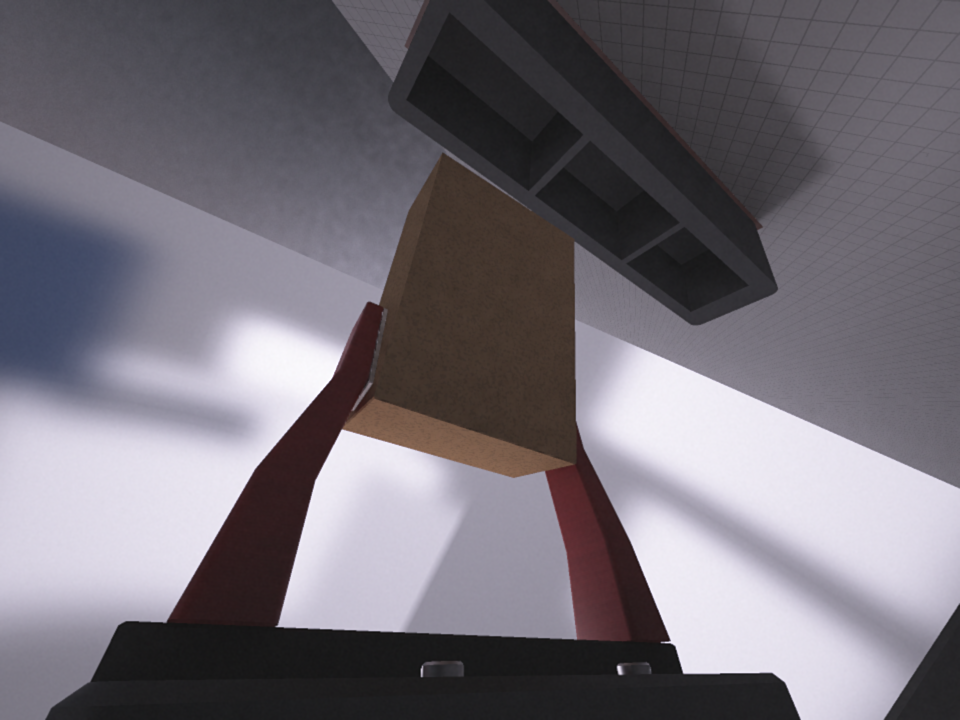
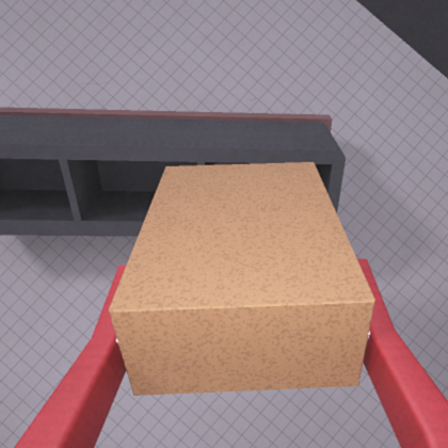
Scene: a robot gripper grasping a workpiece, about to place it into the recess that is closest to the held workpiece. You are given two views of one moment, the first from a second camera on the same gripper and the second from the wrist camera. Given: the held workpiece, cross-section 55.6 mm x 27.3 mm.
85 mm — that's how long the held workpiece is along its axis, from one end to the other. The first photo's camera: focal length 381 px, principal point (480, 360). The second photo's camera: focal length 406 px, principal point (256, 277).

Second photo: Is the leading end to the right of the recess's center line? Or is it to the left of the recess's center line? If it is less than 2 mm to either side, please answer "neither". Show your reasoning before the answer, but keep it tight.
Leading end at (241, 197), recess at (267, 194)
Gap along the axis ≈ 35.6 mm
Pushed straight in, it lands at (241, 166)
Its miss has a component of 23.9 px left
Scale that way ≈ 2.09 px/mm
Offset = 23.9 / 2.09 = 11.4 mm
So: left
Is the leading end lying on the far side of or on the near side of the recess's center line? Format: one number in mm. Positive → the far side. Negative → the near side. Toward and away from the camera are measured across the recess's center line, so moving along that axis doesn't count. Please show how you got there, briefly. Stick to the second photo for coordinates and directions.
The second photo: leading end at (241, 197), recess at (267, 194)
The first photo: leading end at (492, 224), recess at (496, 117)
Let g be the gap along the axis, d the offset away from the second photo's camera, and s the offset to the right in the second photo
s ≈ -11.4 mm
In the second photo it looks -0.2 mm out along the axis: 0.41 g + 0.91 d + 0.06 s = -0.2
In the first photo it looks 33.0 mm out along the axis: 0.47 g - 0.82 d - 0.33 s = 33.0
Solving: g = 35.3 mm, d = -15.4 mm
So: -15.4
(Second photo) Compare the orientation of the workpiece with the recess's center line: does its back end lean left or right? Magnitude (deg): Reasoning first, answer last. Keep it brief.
Leading end at (241, 197)
50 mm back along its center line: (243, 267)
If it were straight, that would be at (241, 267)
The difference has a component of 1.7 px right
At about 3.37 px/mm, that's 1.7 / 3.37 = 0.5 mm
Its back end leans asin(0.5 / 50) = 1° that way, so its leading end points left
So: right, 1°
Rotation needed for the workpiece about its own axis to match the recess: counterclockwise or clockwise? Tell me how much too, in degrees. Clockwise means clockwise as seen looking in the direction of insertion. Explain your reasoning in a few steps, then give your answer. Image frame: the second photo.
Across its leading end, its midline runs from (171, 199) to (311, 195)
Matched to the recess, that would run from (170, 196) to (310, 198)
So it's rolled about 3° counterclockwise
So: clockwise, 3°
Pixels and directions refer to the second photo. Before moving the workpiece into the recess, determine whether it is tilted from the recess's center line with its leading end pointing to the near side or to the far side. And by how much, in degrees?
0°
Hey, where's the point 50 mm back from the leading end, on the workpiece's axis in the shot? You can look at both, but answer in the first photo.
(475, 336)
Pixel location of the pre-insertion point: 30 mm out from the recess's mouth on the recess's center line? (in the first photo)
(488, 166)
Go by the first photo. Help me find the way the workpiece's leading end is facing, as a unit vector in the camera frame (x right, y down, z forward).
[0.12, -0.86, 0.50]
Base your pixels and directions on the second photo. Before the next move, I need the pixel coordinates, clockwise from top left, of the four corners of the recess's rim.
(204, 162), (332, 164), (323, 223), (207, 222)
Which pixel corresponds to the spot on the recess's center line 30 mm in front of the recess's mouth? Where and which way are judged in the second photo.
(271, 223)
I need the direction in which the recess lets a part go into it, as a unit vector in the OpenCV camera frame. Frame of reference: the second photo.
[-0.03, -0.58, 0.82]
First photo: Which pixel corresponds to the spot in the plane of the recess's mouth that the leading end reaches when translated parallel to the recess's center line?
(500, 165)
